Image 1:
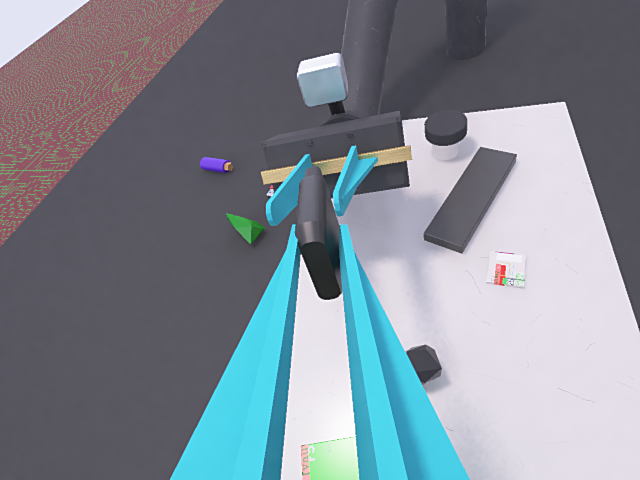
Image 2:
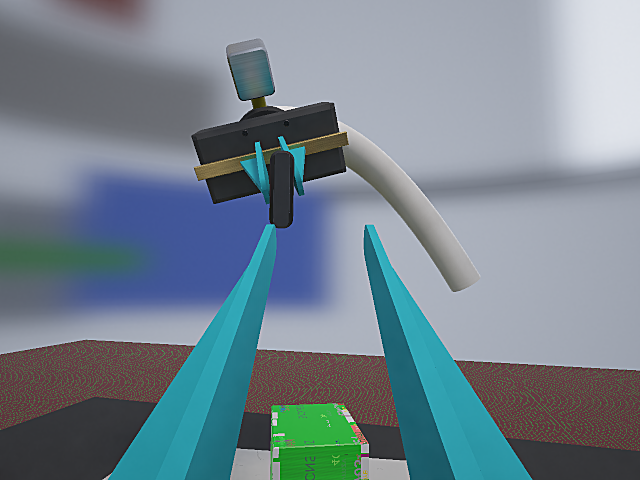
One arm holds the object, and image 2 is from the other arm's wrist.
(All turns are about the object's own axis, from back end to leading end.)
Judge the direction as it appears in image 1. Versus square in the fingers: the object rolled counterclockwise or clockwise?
Counterclockwise
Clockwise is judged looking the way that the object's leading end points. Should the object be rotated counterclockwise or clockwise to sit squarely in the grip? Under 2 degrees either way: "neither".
Clockwise
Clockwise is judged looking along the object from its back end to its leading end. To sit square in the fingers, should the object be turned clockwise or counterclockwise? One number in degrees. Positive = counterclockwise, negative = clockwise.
-16
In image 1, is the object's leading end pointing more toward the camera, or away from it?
Away
